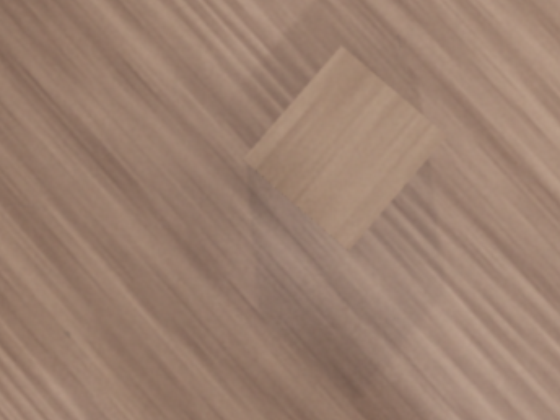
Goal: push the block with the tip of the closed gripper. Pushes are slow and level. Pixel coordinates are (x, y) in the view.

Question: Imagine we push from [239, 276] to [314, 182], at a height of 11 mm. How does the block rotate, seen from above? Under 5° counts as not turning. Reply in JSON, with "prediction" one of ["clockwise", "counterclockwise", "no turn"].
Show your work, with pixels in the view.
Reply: In the view, it goes mostly up.
The center of mass is at [340, 149].
The push's line passes through the center of mass.
Pushing up, through the center of mass, slides it with almost no turn.
Answer: {"prediction": "no turn"}
